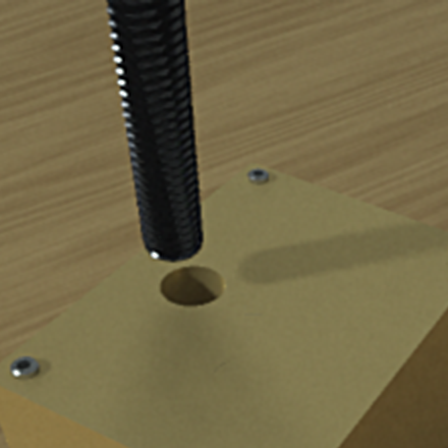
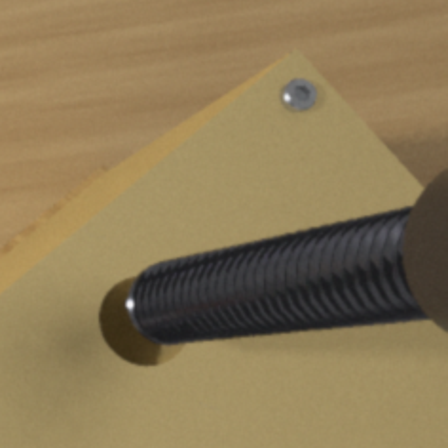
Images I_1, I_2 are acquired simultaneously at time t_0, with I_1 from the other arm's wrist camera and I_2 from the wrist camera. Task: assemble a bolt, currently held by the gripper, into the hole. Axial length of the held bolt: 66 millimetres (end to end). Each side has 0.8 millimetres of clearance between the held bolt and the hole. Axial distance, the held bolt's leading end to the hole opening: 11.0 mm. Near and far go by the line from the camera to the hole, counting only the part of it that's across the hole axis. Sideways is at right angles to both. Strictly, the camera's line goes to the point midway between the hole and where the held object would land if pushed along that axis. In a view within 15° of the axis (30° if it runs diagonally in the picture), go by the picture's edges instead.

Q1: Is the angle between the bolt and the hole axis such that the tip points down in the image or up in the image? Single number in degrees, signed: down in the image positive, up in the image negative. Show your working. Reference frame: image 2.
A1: Tip at (167, 303)
30 mm back along its center line: (308, 280)
If it were straight, that would be at (308, 244)
The difference has a component of 33.8 px down in the image
At about 8.75 px/mm, that's 33.8 / 8.75 = 3.9 mm
Its back end leans asin(3.9 / 30) = 7° that way, so its tip points up in the image
Answer: -7
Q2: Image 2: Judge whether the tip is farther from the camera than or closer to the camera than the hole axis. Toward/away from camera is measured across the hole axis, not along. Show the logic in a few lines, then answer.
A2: Image 2: tip at (167, 303), hole at (144, 321)
Image 1: tip at (173, 242), hole at (192, 285)
Let g be the gap along the axis, d the offset away from image 2's camera, and s the offset downward in image 2
s ≈ -1.1 mm
In image 2 it looks 3.5 mm out along the axis: 0.51 g + 0.86 d = 3.5
In image 1 it looks 8.5 mm out along the axis: 0.8 g + 0.33 d - 0.51 s = 8.5
Solving: g = 10.9 mm, d = -2.4 mm
Answer: closer
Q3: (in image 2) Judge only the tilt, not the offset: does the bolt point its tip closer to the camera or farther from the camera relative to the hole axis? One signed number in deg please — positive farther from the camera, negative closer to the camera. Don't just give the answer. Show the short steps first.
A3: If it were straight, the bolt would be seen about 32° from end-on
It's seen about 29° from end-on
Its back end leans 32 - 29 = 3° closer to the camera, so its tip points farther from the camera
Answer: 3
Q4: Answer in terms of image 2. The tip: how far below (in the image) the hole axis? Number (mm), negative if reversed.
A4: -1.1
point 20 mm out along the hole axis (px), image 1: (182, 199)
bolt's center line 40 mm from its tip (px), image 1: (151, 49)
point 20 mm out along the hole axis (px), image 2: (224, 288)
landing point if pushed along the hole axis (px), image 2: (126, 320)
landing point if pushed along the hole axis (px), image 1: (179, 287)
